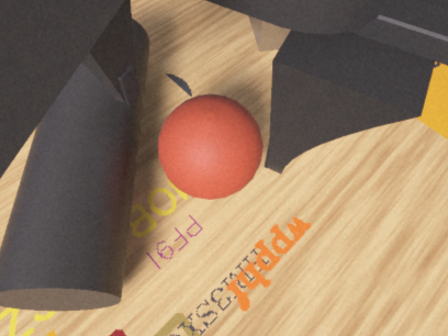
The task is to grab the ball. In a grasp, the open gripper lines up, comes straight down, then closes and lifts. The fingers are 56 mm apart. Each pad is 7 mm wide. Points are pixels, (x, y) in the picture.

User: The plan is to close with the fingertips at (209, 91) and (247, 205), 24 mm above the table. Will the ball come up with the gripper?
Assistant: Yes.
